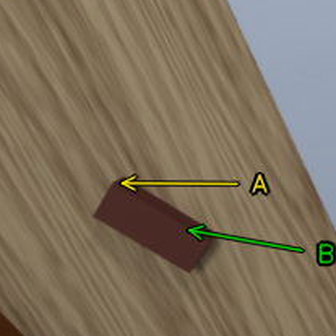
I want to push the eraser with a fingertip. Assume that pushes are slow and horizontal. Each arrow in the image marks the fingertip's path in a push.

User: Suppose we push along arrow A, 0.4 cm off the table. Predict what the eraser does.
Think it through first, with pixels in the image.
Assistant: The push goes from [237, 183] to [122, 183].
In the image, it goes mostly left.
The center of mass is at [156, 225].
The push's line passes above the center of mass.
Pushing left, above the center of mass, turns it counterclockwise.
Answer: It slides, and turns counterclockwise by about 15° (seen from above).
